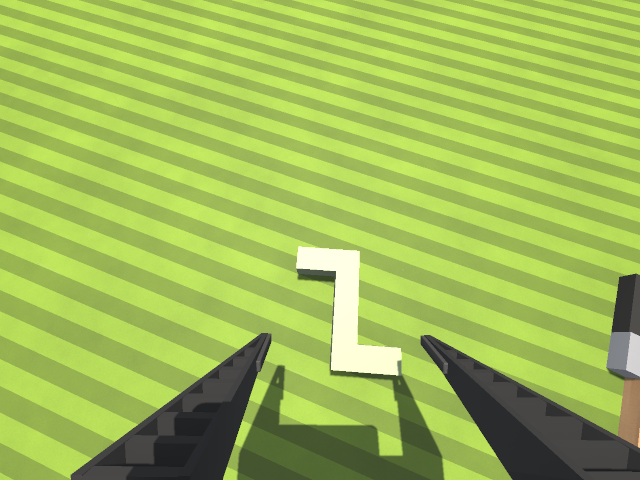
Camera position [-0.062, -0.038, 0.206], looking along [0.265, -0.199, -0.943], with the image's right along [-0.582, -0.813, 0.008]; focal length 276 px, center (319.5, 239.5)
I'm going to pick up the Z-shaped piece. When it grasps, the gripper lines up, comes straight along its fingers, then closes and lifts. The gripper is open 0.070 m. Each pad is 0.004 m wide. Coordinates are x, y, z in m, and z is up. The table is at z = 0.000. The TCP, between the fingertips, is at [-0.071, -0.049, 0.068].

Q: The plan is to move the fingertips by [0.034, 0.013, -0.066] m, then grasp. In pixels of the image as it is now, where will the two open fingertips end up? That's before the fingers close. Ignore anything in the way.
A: [244, 307] and [342, 308]

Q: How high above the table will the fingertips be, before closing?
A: 0.003 m

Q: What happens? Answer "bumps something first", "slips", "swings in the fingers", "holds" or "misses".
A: bumps something first

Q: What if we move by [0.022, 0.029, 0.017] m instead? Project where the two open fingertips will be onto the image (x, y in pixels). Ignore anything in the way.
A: [176, 335] and [345, 337]

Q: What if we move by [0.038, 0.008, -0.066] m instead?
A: [249, 299] and [345, 300]

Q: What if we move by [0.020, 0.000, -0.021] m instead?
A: [258, 306] and [382, 308]

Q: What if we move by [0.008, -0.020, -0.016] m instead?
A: [299, 301] and [427, 303]

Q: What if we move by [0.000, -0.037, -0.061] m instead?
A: [329, 305] and [428, 306]

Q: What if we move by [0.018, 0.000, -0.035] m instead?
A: [264, 311] and [379, 312]

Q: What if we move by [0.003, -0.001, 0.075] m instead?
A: [211, 324] and [535, 328]

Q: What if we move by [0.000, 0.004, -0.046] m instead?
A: [278, 341] and [390, 342]
